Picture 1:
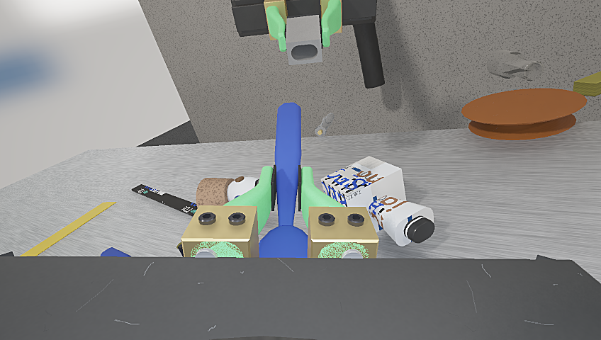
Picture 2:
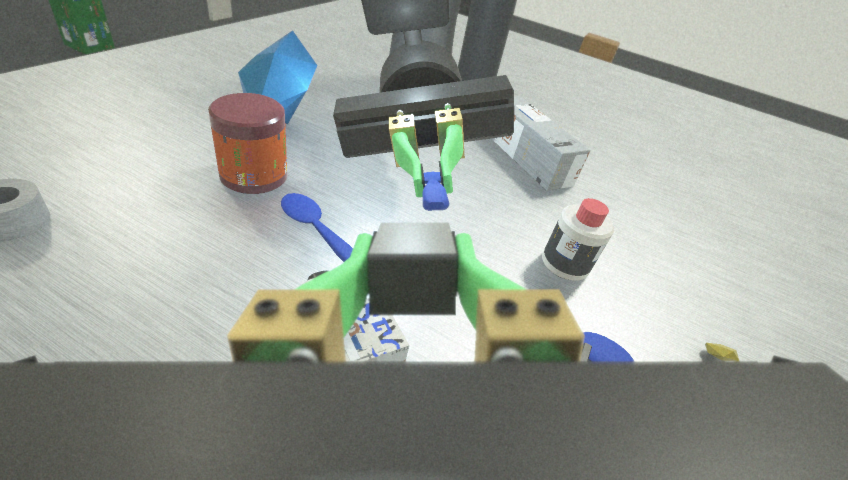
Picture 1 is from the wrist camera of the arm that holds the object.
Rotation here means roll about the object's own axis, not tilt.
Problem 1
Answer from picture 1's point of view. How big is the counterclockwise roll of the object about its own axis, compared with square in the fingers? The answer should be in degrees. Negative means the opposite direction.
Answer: 5
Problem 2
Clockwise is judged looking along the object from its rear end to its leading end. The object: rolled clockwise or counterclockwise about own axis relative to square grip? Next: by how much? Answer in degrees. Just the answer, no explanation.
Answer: 5 degrees counterclockwise
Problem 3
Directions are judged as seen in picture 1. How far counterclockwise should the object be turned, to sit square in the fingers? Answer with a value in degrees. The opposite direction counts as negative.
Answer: -5
